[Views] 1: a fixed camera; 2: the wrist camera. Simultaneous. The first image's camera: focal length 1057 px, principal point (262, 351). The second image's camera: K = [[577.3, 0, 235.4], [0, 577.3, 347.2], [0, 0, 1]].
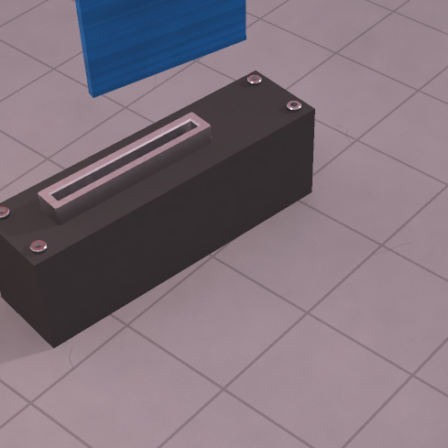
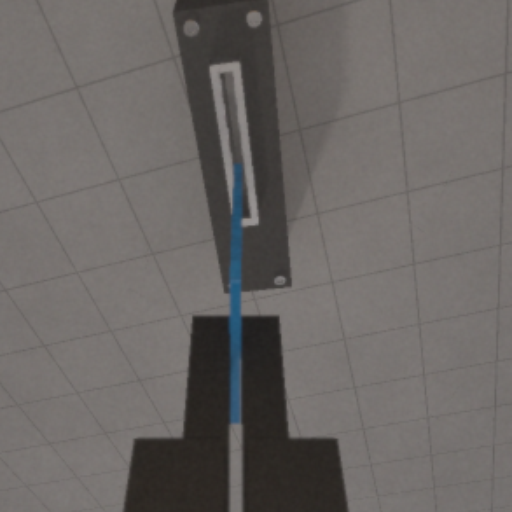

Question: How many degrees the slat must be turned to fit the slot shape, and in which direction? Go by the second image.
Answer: 8° counterclockwise

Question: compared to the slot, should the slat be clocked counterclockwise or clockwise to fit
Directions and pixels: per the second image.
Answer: counterclockwise

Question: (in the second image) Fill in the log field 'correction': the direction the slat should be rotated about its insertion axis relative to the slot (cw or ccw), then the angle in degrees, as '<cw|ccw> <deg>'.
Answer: ccw 8

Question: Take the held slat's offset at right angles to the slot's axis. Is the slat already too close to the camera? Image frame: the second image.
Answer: No

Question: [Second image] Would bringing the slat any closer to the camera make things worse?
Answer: No

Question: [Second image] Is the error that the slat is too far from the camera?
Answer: Yes
